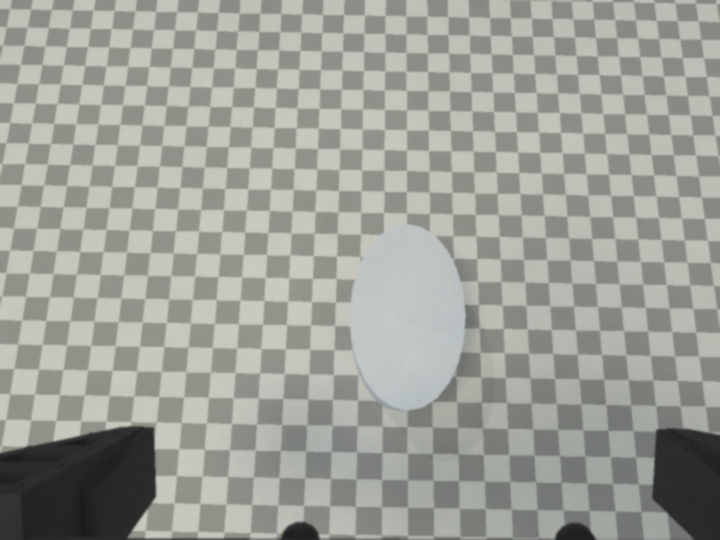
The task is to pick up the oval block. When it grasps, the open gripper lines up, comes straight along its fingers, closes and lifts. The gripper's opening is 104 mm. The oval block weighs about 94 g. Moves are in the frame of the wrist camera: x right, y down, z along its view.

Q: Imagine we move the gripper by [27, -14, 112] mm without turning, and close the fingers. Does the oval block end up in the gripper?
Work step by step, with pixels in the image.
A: Open fingertips: [320, 334] and [578, 335]
Their height above the table: 30 mm
Way in: clear.
The fingers overlap it by 14 mm from their tips.
Width at the pads: 44 mm
Once gripped, the pads press on it head-on.
Weight: about 94 g
Center of mass: [403, 321]
The pads can hold that.
Answer: Yes.

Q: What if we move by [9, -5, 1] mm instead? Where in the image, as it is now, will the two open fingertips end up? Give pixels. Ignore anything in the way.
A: [201, 434] and [692, 436]

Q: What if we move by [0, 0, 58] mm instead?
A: [222, 399] and [557, 400]
